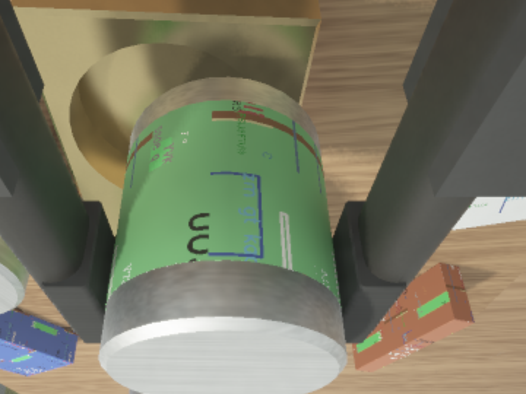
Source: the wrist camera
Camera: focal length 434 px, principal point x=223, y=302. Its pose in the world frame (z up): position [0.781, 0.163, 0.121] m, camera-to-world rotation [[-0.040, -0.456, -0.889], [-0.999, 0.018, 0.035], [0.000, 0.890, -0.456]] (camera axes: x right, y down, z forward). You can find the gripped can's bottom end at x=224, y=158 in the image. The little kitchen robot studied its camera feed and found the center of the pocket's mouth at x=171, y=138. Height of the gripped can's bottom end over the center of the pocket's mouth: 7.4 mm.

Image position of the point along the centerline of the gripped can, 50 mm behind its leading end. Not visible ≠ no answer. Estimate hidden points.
x=223, y=291
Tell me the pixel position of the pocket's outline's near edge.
x=168, y=43
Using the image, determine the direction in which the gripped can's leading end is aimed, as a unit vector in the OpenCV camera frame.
[0.01, -0.89, 0.46]
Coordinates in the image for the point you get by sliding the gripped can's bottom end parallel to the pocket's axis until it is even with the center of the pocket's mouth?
x=224, y=141
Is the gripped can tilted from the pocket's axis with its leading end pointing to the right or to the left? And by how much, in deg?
0°
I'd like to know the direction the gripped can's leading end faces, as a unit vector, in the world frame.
[0.00, -0.01, -1.00]
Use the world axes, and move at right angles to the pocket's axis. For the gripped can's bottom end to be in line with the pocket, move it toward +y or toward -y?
+y
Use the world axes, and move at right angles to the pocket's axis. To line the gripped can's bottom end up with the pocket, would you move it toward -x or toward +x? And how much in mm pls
+x, 2 mm
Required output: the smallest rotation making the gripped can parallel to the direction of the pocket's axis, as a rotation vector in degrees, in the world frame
[0, 0, 0]
